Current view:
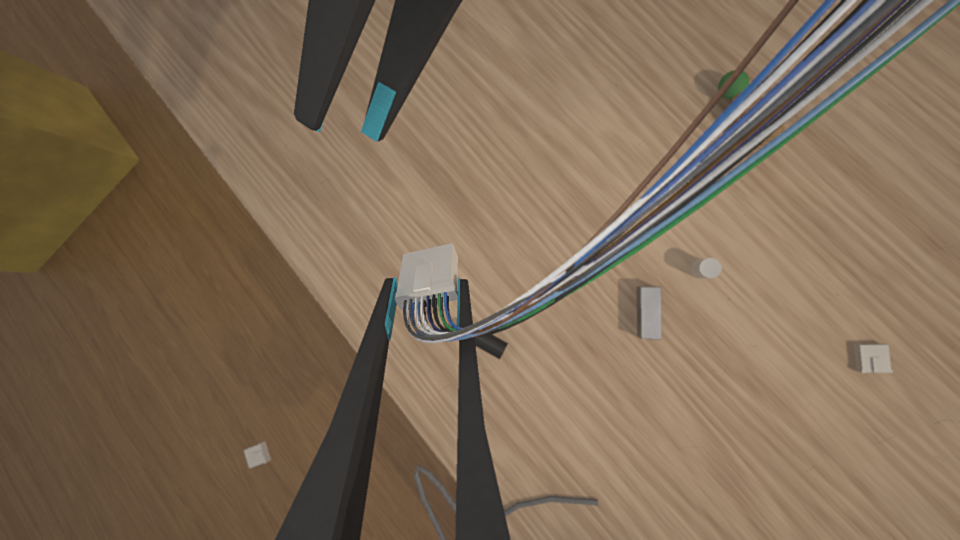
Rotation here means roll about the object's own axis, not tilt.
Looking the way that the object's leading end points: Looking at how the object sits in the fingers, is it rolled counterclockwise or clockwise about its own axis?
counterclockwise
